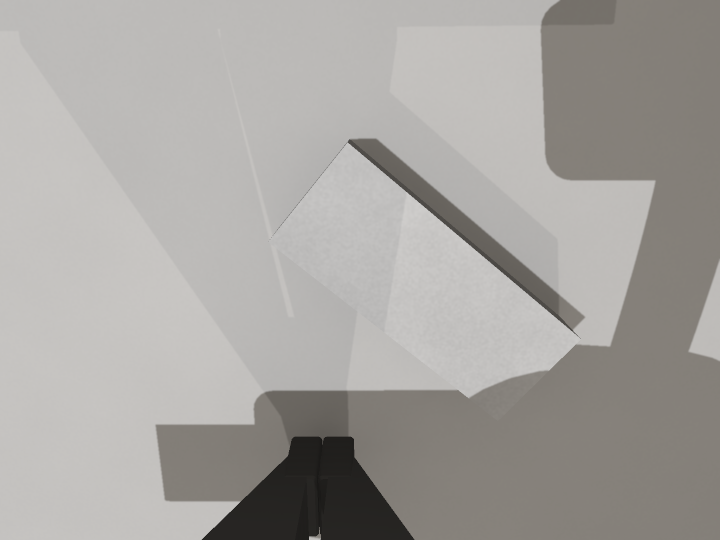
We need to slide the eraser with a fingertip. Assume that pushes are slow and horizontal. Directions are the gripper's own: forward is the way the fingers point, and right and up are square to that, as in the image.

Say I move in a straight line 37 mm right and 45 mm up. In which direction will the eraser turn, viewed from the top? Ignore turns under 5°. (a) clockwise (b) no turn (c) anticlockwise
c

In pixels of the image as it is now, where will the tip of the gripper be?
(498, 270)
